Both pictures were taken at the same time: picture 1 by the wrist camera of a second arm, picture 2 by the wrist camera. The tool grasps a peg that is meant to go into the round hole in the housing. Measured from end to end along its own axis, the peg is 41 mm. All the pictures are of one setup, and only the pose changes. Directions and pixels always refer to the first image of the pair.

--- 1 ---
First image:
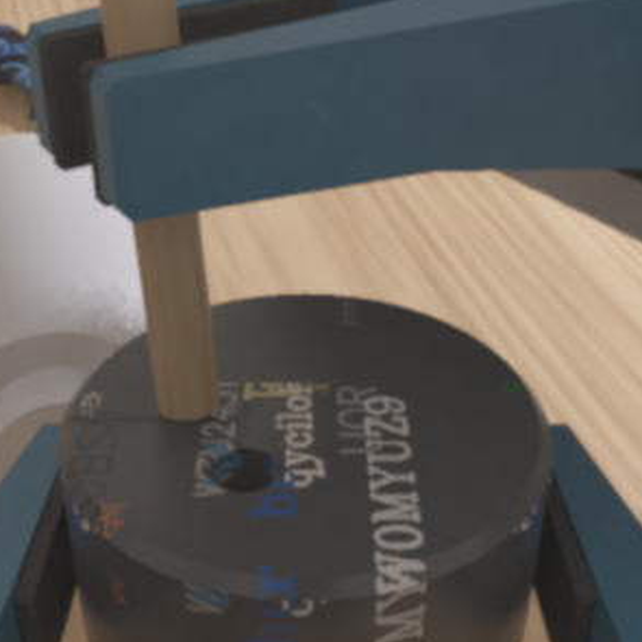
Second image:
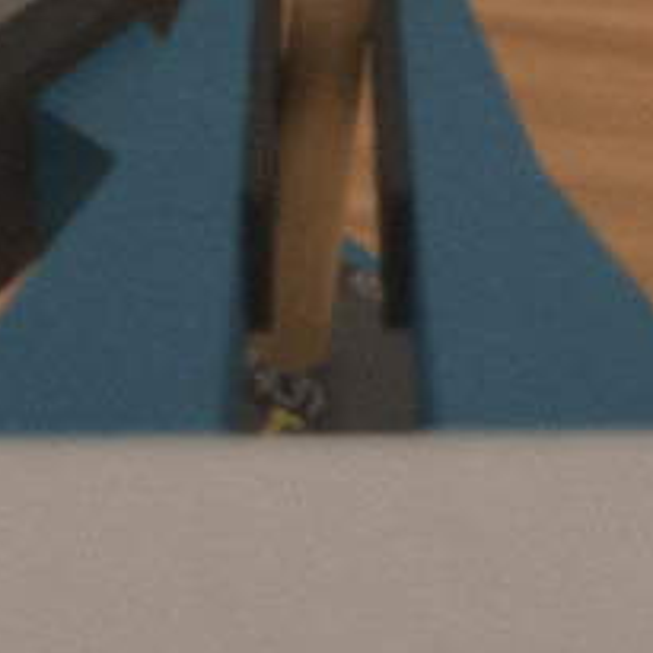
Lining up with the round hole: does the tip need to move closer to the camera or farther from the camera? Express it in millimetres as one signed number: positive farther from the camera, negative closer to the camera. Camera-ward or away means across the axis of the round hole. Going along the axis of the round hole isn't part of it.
-7
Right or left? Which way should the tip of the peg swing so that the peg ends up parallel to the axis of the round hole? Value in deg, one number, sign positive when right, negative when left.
-3.1
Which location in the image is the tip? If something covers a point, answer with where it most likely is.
(190, 409)
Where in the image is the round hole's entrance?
(244, 465)
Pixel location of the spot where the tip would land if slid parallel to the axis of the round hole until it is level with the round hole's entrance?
(190, 413)

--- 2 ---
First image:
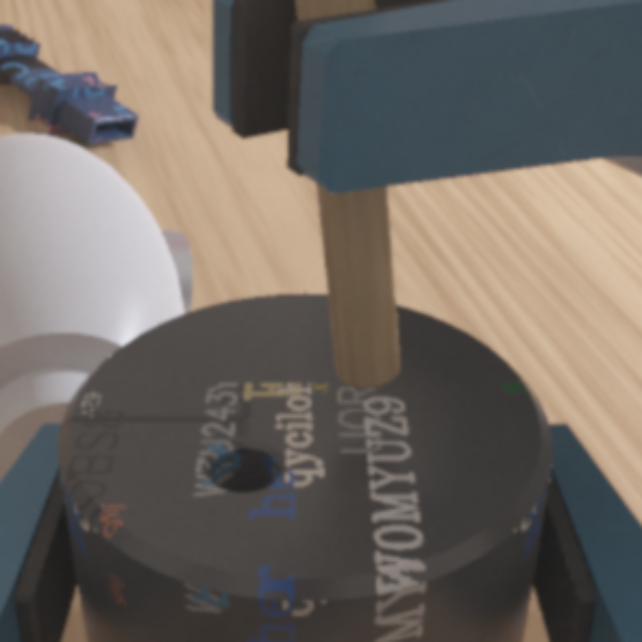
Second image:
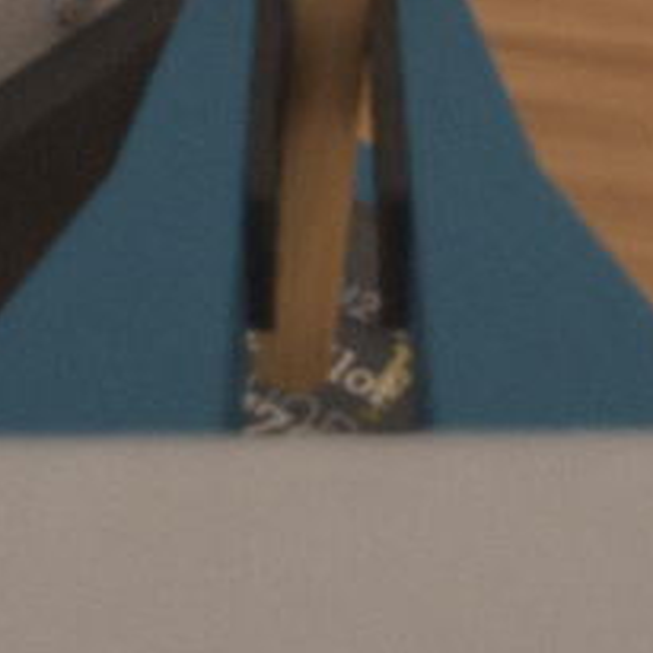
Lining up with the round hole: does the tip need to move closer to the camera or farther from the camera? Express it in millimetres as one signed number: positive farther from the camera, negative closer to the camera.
-6
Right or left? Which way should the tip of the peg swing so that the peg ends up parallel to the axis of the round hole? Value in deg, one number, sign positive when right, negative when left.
-6.0
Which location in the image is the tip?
(368, 374)
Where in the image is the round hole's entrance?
(244, 465)
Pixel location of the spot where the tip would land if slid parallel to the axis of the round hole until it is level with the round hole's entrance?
(366, 417)

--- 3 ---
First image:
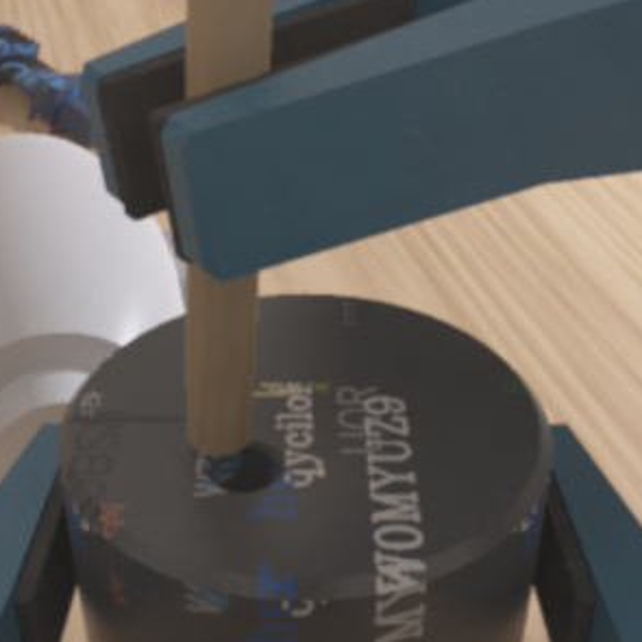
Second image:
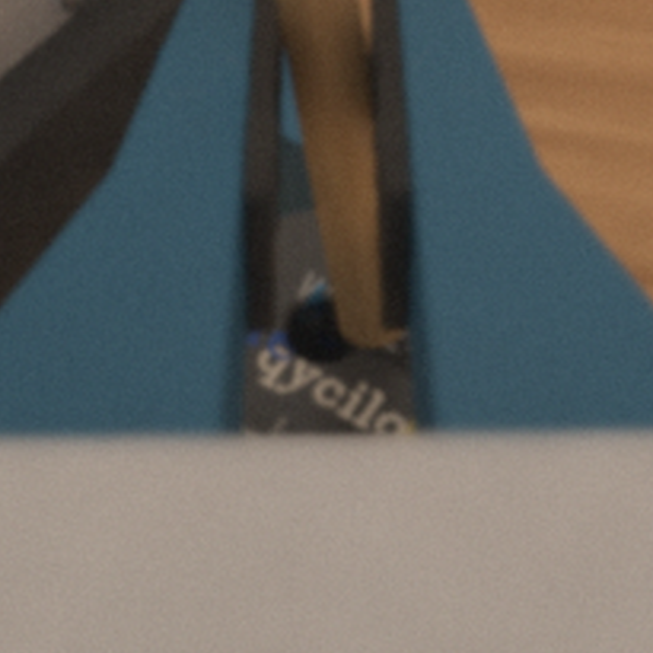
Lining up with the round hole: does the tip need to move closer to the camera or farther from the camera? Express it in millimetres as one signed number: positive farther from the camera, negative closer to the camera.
-3
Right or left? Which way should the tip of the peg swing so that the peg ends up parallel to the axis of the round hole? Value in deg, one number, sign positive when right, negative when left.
3.2
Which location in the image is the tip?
(219, 437)
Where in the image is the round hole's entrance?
(244, 465)
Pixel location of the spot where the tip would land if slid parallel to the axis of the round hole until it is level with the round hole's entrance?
(219, 441)

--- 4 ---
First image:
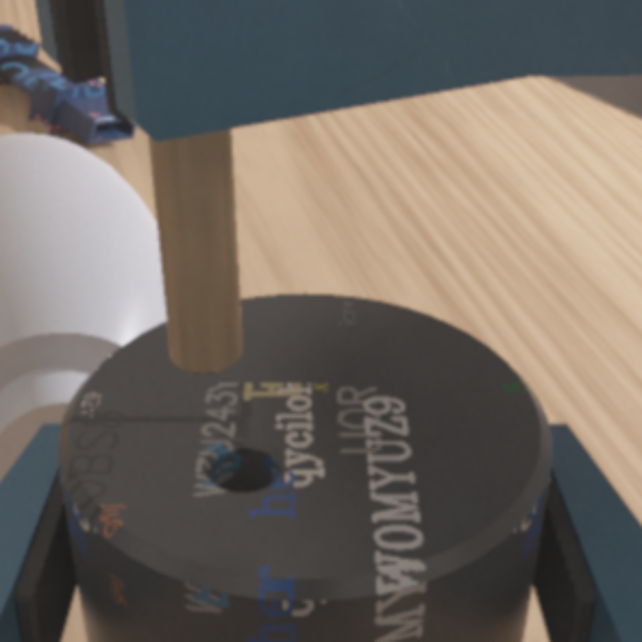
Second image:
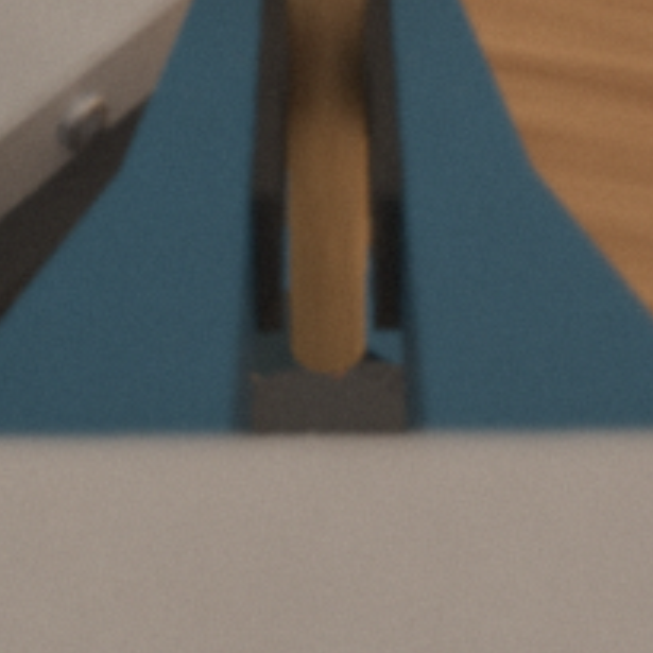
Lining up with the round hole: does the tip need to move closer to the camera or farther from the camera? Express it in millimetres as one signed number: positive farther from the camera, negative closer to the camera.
1
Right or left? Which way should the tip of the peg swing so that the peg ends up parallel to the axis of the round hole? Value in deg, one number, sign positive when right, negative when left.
-0.7
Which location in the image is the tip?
(206, 356)
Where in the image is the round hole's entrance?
(244, 465)
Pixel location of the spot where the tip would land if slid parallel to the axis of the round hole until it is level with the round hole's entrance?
(214, 479)

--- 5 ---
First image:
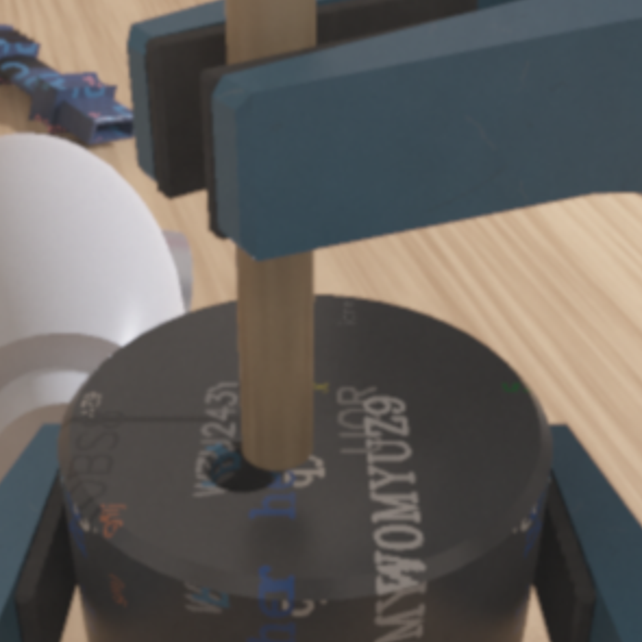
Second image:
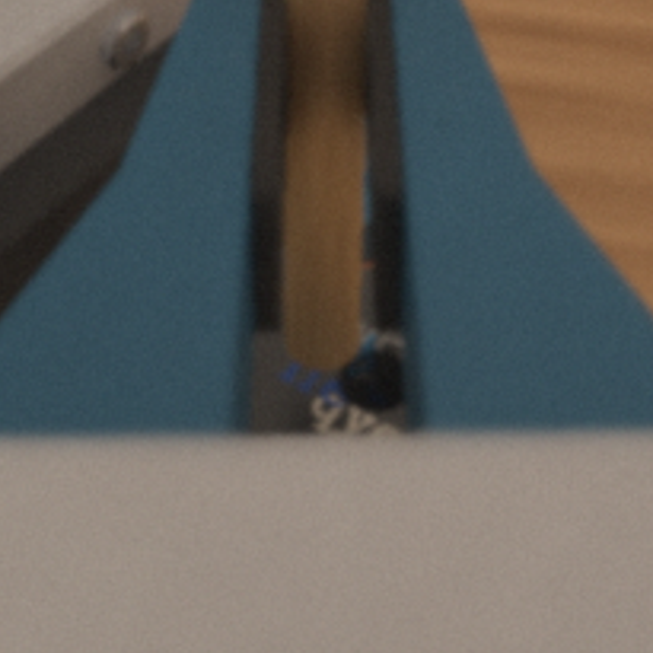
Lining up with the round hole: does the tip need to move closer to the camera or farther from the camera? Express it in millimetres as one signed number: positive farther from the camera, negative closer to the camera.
3
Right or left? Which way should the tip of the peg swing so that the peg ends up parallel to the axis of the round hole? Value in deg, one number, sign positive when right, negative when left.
0.0
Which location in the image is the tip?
(278, 453)
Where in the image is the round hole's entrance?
(244, 465)
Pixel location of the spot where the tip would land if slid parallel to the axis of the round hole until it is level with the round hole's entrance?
(278, 490)
